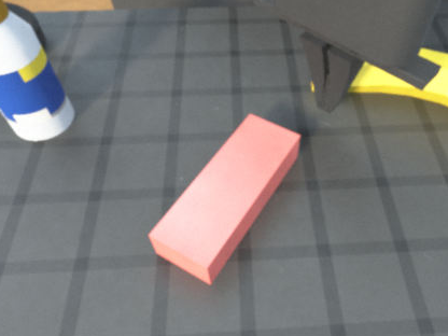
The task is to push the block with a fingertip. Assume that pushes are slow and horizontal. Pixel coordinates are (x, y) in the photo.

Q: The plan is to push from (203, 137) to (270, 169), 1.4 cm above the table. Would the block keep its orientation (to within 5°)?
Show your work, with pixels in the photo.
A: In the photo, it goes mostly right.
The center of mass is at (232, 191).
The push's line passes above the center of mass.
Pushing right, above the center of mass, turns it clockwise.
Answer: No.
